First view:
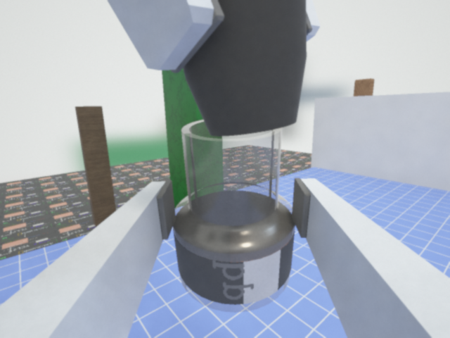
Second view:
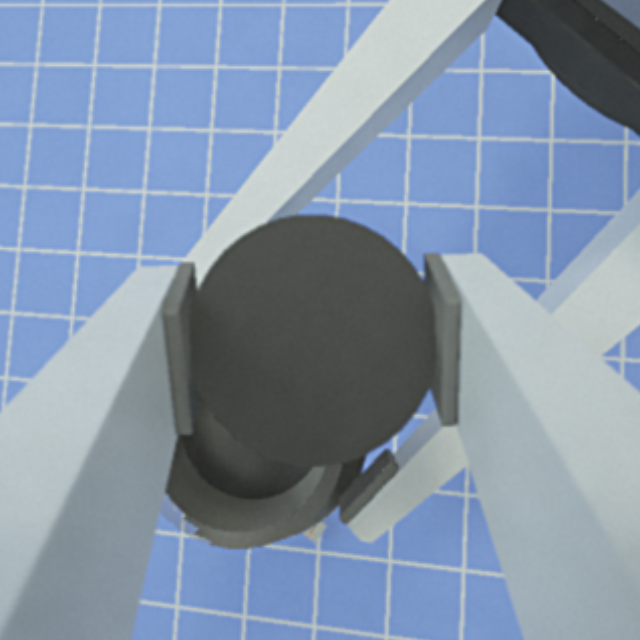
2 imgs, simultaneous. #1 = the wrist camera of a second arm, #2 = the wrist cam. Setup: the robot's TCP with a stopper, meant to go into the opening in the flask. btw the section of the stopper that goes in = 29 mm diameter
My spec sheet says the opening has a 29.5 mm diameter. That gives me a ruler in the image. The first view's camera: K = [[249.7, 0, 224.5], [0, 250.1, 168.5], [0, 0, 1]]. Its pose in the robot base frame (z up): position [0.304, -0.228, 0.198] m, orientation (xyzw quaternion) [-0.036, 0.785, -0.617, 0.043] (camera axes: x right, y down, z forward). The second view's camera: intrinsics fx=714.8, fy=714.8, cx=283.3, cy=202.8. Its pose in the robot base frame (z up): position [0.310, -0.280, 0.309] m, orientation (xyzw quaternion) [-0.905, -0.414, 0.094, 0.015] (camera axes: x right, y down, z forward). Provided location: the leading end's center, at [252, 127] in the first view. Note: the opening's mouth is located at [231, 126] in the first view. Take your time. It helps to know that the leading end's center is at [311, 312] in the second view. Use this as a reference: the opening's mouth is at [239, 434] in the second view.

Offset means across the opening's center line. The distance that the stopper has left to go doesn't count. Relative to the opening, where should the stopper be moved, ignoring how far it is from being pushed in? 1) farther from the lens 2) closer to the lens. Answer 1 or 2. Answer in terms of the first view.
1

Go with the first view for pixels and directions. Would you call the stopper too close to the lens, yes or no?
Yes

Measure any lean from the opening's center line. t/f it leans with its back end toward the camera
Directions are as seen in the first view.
false

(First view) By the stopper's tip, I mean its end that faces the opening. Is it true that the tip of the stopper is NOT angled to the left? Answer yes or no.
yes

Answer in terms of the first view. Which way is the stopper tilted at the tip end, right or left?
Right
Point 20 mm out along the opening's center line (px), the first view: [230, 64]
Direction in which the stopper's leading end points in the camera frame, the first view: [0.16, 0.95, 0.26]
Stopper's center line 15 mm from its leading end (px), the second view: [311, 325]
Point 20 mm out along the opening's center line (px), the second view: [224, 448]
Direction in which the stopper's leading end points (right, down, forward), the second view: [0.04, 0.03, 1.00]
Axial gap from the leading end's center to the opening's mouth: 5.1 mm
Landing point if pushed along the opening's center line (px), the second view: [311, 314]
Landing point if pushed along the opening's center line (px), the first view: [252, 146]
